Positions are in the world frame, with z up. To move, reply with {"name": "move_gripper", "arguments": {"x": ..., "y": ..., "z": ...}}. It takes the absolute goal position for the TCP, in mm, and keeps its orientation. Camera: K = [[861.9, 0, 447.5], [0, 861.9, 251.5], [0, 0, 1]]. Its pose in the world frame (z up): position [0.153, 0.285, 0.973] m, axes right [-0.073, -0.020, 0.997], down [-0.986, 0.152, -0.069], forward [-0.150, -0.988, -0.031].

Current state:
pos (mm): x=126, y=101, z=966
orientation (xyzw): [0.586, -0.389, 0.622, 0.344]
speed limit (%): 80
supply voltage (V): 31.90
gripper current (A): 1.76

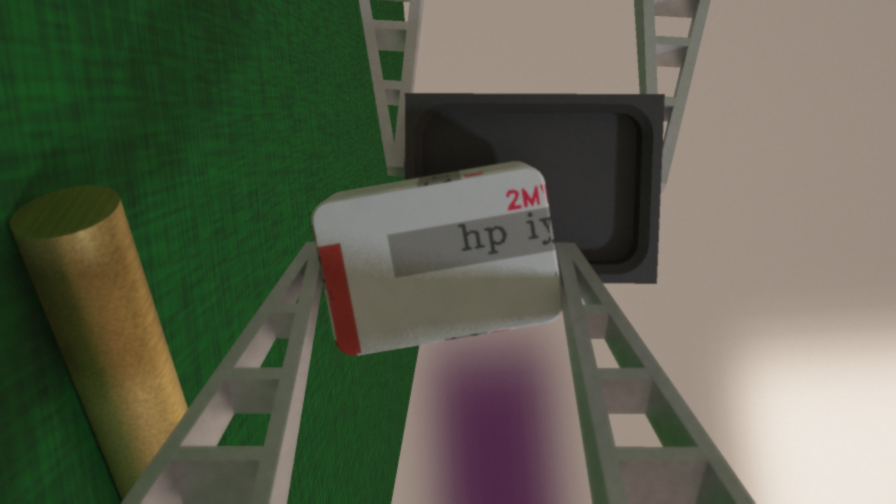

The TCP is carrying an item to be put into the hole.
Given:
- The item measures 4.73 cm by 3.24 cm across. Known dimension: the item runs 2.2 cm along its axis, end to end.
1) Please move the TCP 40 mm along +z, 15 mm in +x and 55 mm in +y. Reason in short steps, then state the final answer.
Now at x=126, y=101, z=966
Move by x=15, y=55, z=40
x: 126 + 15 = 141
y: 101 + 55 = 156
z: 966 + 40 = 1006
So: {"name": "move_gripper", "arguments": {"x": 141, "y": 156, "z": 1006}}
